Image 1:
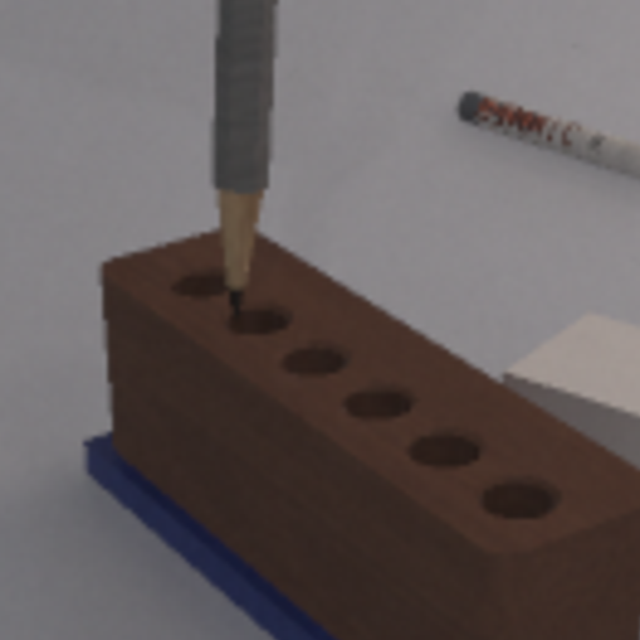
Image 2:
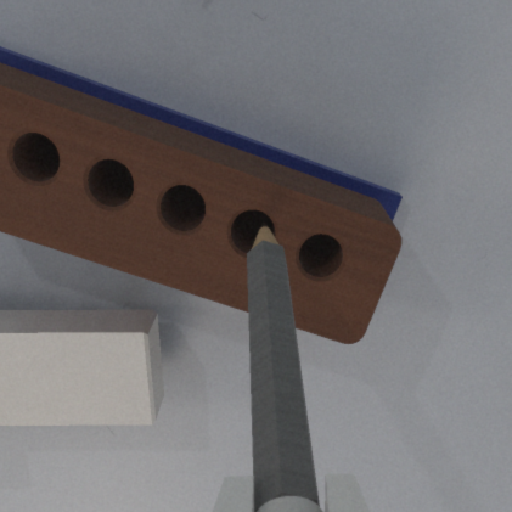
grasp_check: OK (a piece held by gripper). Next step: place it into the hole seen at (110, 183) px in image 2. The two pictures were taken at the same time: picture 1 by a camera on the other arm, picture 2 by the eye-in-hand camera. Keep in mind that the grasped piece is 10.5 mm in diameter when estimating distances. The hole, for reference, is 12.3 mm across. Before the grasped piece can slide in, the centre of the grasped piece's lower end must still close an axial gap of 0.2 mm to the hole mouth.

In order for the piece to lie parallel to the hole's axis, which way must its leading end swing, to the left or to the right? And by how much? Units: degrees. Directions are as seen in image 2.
3° right
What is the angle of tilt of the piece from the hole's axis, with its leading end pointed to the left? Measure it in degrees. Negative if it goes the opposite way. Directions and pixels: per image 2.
3
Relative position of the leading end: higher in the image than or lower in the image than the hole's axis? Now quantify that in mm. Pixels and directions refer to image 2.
10.6 mm lower
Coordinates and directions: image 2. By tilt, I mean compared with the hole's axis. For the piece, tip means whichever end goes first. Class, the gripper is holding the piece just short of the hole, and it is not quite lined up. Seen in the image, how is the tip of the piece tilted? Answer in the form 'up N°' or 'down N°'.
up 9°
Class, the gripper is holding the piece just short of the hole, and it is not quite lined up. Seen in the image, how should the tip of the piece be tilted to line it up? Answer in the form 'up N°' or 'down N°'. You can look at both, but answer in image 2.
down 9°
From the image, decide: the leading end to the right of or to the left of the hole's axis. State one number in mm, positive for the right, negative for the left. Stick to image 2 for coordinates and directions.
40.8
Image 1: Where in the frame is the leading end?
(235, 317)
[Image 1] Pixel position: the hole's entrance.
(376, 400)
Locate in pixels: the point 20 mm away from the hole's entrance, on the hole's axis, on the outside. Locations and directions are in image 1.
(380, 292)
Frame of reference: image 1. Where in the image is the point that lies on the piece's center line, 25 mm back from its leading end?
(240, 180)
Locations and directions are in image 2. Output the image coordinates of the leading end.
(264, 224)
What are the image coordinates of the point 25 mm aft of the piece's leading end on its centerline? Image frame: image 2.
(267, 261)
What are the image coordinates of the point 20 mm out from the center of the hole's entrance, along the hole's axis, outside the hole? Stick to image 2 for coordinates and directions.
(93, 197)
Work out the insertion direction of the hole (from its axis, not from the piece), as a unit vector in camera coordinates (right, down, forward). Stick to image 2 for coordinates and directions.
[-0.01, -0.46, 0.89]
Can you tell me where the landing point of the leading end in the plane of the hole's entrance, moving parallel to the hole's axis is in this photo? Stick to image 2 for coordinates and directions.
(264, 224)
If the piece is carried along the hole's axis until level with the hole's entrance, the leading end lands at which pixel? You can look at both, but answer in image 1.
(235, 318)
